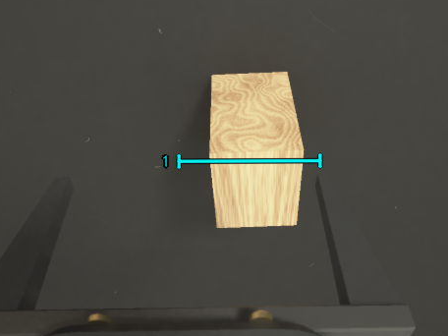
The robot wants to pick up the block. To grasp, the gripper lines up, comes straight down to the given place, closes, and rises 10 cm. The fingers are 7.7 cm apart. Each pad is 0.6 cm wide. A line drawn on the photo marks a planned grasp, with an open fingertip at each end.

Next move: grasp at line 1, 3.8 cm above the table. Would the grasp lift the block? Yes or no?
Yes
